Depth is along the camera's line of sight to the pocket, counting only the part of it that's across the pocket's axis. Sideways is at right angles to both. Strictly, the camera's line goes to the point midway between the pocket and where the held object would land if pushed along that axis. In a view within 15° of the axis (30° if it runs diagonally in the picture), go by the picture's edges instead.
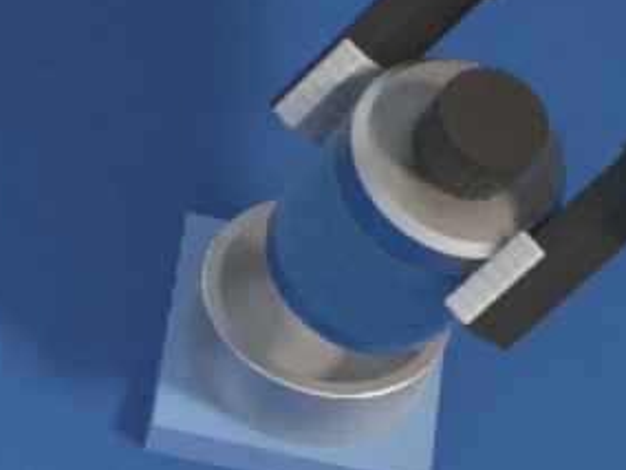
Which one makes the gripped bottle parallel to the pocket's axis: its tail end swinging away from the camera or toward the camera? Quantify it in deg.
away, 6 degrees
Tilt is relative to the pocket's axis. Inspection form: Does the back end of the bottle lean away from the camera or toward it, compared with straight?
The back end leans 6° toward the camera.
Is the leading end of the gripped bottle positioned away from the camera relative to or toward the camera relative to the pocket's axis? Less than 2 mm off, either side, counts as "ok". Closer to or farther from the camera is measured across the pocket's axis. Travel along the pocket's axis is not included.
toward
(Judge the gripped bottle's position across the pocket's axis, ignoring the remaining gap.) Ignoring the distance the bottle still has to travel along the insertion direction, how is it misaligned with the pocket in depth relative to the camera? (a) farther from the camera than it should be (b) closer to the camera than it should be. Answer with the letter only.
b
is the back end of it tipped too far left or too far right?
right
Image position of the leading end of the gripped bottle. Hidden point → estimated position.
[362, 263]
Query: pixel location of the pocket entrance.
[327, 293]
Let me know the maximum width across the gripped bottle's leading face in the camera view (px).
192 px
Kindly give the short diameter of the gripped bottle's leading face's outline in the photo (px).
159 px
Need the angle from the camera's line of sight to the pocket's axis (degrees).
40 degrees
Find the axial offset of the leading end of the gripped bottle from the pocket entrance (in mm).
16 mm
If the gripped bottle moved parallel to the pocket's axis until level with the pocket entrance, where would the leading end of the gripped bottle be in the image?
[339, 314]
